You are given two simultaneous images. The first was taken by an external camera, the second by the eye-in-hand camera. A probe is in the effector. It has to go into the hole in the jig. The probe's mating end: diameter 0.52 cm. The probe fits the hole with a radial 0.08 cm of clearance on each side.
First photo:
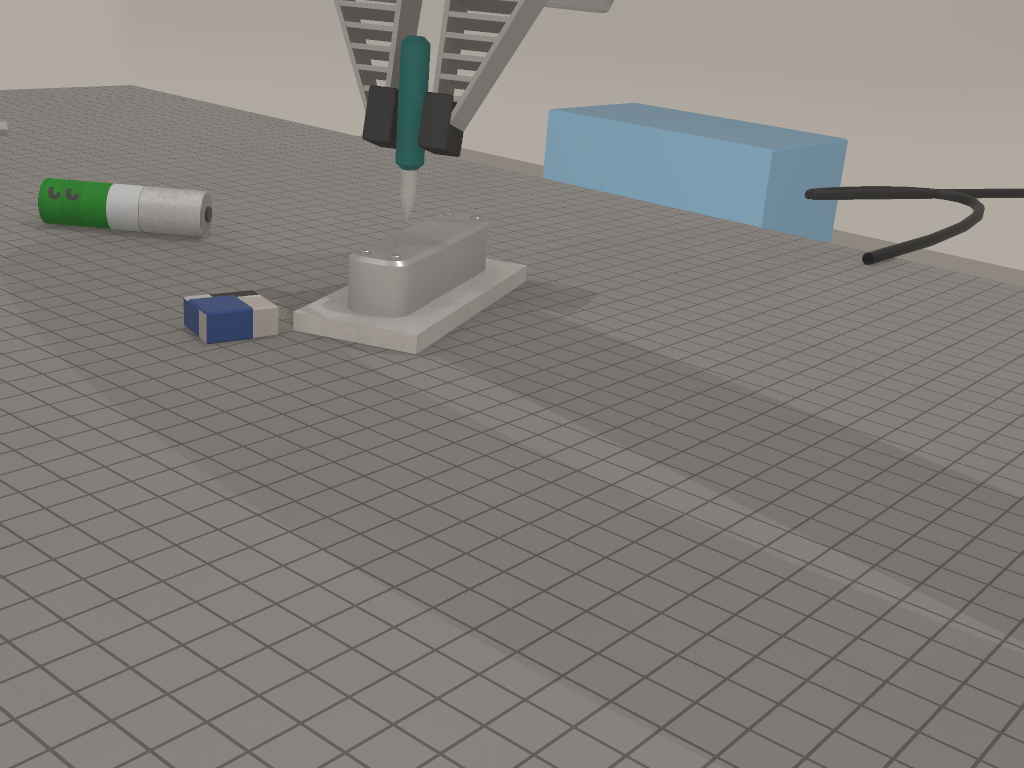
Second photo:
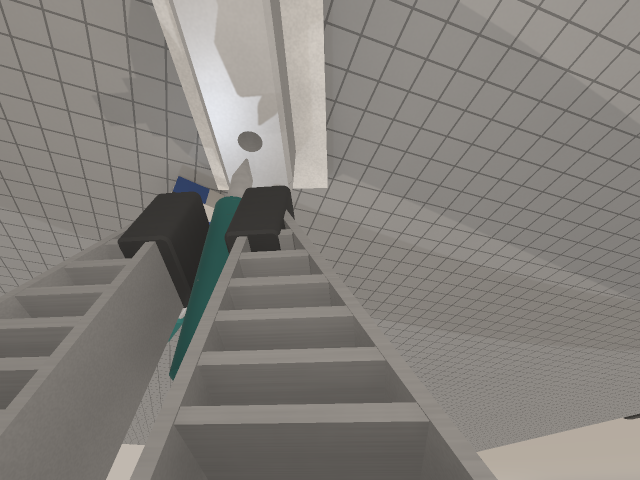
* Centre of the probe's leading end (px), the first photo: [406, 219]
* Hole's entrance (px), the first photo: [404, 244]
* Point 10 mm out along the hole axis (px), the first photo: [405, 215]
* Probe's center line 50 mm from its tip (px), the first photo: [414, 63]
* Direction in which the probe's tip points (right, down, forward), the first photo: [-0.08, 0.94, 0.34]
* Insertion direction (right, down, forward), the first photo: [-0.08, 0.94, 0.34]
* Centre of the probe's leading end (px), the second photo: [246, 159]
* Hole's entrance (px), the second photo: [250, 141]
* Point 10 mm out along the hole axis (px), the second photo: [245, 164]
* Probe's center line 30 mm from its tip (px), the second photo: [226, 249]
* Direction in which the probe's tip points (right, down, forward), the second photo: [0.01, -0.78, 0.63]
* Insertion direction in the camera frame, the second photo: [0.01, -0.78, 0.63]
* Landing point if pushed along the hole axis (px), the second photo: [250, 140]
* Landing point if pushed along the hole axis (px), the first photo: [405, 244]
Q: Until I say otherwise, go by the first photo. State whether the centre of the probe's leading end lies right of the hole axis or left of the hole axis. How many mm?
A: Right, 0.5 mm
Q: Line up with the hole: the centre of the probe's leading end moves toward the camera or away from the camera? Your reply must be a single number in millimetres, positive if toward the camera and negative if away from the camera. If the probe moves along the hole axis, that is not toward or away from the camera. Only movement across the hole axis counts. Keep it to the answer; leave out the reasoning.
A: 0.3
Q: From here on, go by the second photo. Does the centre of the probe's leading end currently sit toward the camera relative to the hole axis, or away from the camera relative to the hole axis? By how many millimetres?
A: Toward, 0.5 mm
